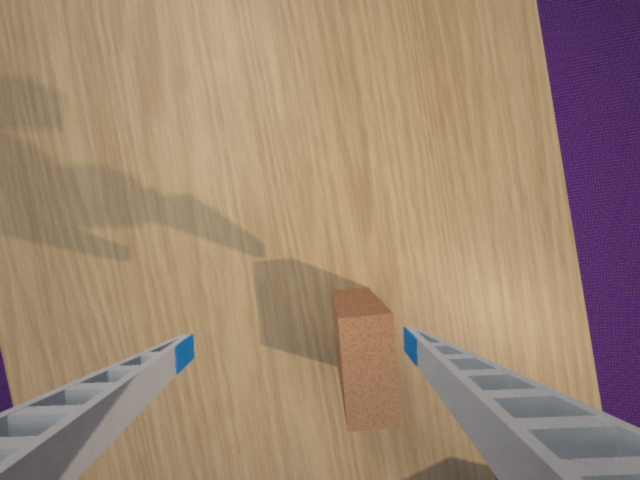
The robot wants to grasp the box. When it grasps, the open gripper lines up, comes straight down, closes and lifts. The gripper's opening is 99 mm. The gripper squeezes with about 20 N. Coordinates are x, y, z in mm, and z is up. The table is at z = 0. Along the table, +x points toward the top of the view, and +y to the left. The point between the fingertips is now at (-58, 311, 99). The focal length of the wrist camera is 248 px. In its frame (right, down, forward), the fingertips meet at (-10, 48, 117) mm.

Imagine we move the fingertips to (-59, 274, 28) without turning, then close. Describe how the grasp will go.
It's held firmly, and lifts cleanly.

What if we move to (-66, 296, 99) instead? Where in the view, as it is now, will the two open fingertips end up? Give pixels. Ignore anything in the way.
(225, 361) and (434, 354)

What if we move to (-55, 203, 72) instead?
(402, 319) and (570, 314)

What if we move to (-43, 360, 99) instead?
(87, 314) and (298, 307)

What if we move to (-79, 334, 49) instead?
(195, 343) and (342, 338)

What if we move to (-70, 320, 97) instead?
(175, 368) and (382, 361)

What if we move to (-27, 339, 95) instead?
(138, 278) and (343, 272)

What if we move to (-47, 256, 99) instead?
(310, 323) and (519, 316)

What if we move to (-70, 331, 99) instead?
(150, 370) and (359, 363)
